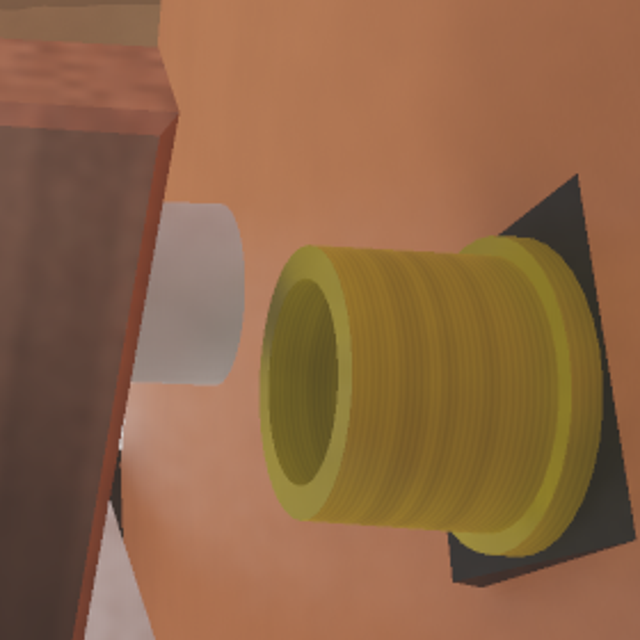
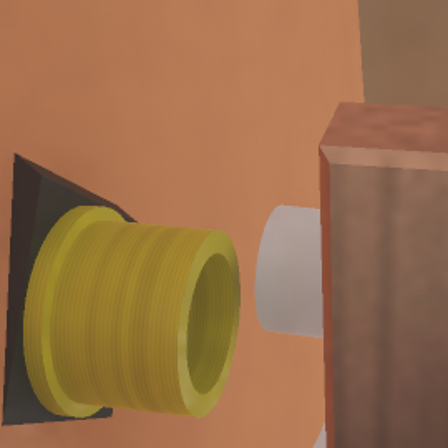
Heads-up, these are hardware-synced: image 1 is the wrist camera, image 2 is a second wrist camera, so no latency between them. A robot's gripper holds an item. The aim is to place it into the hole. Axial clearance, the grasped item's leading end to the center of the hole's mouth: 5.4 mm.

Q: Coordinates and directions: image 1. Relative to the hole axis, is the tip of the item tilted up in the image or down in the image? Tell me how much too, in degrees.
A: up, 1 deg

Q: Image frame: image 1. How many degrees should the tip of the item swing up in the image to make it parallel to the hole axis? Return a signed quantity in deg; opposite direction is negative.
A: -1

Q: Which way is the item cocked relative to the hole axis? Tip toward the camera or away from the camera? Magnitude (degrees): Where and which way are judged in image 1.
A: away, 2 deg

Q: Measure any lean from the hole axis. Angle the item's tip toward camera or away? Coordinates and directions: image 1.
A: toward

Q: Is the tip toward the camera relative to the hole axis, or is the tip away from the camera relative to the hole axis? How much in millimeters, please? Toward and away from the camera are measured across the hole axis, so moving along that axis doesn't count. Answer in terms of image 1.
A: away, 15 mm
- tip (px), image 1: (215, 294)
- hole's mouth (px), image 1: (300, 381)
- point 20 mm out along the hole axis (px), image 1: (105, 368)
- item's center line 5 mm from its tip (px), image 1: (172, 292)
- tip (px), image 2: (275, 268)
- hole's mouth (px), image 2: (212, 323)
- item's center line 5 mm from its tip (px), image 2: (304, 271)
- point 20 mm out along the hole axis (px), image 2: (341, 336)
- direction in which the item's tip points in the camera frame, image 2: [-0.98, -0.11, 0.16]
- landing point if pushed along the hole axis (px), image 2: (244, 265)
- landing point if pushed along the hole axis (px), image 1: (262, 297)

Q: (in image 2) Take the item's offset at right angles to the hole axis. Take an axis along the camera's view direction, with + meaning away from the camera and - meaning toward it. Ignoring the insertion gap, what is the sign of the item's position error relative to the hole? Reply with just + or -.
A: +

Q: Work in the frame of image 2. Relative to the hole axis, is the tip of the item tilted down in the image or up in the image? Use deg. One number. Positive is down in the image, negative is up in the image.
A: -1
